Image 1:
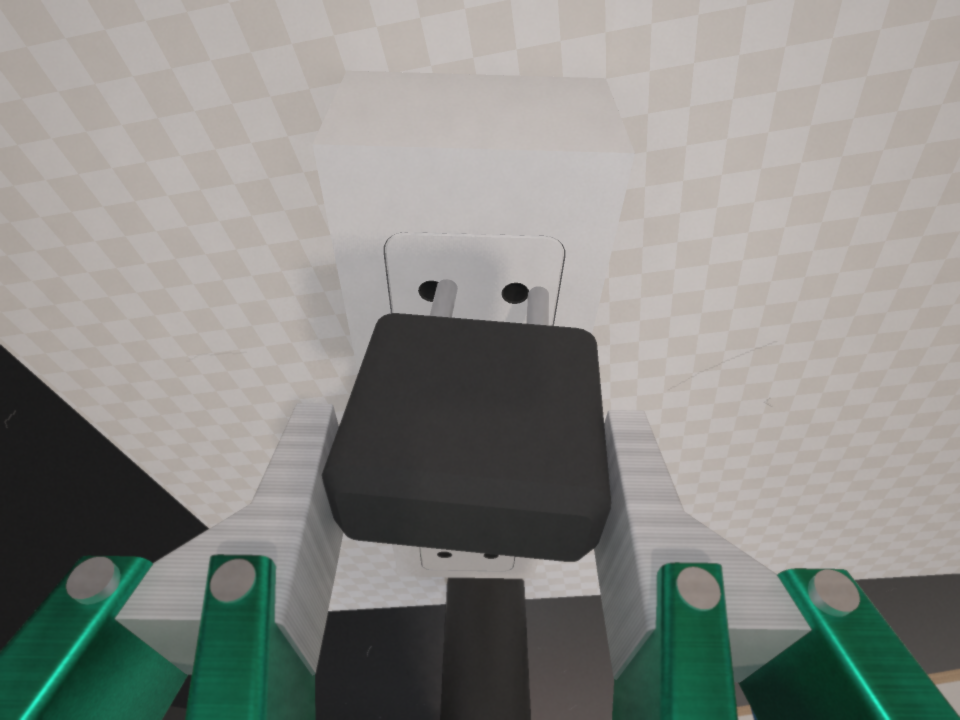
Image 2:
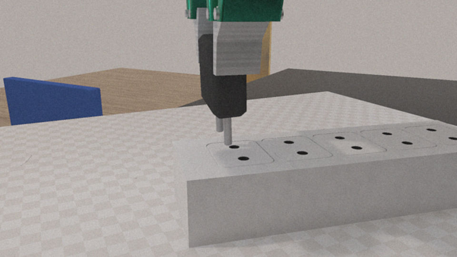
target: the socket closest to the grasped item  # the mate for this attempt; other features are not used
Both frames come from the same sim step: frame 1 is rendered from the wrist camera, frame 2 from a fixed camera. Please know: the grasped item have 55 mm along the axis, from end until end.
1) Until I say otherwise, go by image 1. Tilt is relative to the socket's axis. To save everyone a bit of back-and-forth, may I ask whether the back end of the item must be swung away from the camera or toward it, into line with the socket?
Away
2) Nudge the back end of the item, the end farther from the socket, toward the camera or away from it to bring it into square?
Away from it
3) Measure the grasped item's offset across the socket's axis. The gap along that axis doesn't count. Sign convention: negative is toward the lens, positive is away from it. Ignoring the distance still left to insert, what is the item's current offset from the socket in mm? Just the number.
-8
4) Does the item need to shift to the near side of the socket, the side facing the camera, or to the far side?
far
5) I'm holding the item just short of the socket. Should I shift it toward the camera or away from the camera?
I should shift it away from the camera.
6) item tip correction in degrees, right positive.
-5
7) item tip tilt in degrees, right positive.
5
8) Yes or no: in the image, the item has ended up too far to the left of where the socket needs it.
No
